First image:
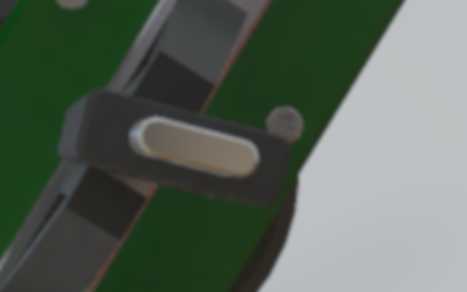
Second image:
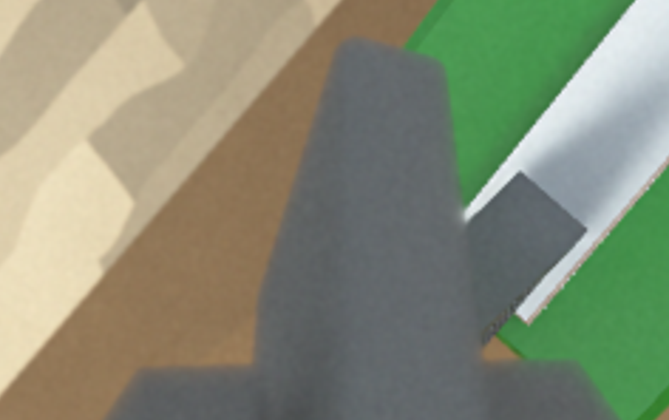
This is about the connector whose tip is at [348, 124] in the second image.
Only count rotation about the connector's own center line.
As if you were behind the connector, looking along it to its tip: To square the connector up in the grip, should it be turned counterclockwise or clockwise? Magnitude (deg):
Counterclockwise, 17 degrees
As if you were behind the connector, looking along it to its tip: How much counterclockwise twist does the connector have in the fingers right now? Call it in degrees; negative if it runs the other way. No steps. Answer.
-17
